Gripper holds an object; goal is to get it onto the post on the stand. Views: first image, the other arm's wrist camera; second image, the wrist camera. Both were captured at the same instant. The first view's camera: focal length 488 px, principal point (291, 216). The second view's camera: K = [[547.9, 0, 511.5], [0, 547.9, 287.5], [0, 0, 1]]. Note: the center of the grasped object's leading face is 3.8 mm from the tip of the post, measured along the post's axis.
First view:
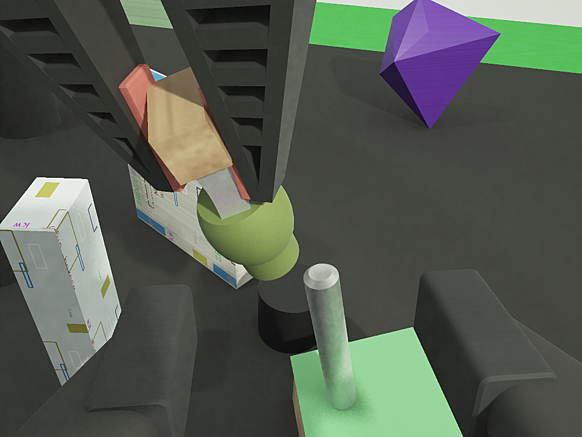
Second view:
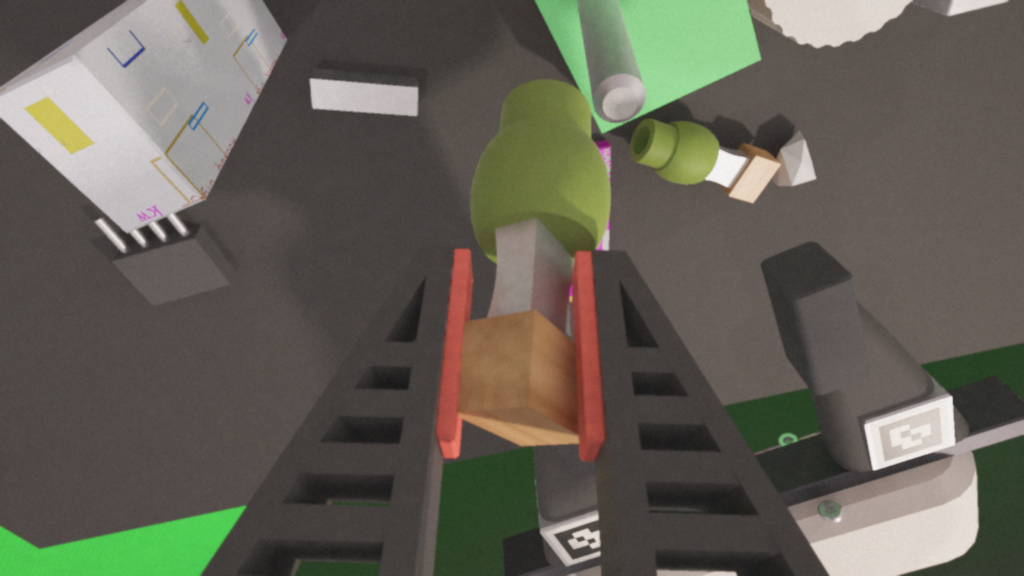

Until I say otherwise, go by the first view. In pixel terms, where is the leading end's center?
(271, 255)
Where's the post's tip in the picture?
(320, 272)
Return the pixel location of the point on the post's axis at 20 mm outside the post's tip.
(310, 215)
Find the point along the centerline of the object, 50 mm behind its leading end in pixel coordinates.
(189, 125)
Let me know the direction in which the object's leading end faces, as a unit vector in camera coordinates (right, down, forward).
[0.30, 0.58, 0.76]
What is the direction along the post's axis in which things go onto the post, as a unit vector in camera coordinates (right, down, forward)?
[0.16, 0.77, 0.62]
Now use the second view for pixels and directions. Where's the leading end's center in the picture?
(546, 114)
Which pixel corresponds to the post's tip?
(620, 103)
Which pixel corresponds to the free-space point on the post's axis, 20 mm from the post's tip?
(634, 166)
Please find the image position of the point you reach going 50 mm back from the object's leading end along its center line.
(527, 380)
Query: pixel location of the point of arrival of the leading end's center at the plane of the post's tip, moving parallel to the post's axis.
(545, 103)
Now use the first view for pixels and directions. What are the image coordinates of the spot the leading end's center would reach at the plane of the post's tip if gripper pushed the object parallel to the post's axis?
(274, 265)
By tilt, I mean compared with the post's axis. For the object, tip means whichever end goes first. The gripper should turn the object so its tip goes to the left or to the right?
So the tip goes to the left.
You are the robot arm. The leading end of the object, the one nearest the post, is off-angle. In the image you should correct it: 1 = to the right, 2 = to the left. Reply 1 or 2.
2
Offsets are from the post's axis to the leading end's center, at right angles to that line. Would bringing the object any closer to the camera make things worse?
No
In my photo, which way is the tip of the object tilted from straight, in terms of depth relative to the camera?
Away from the camera
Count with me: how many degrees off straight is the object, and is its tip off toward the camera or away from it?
12.0 degrees, away from the camera.
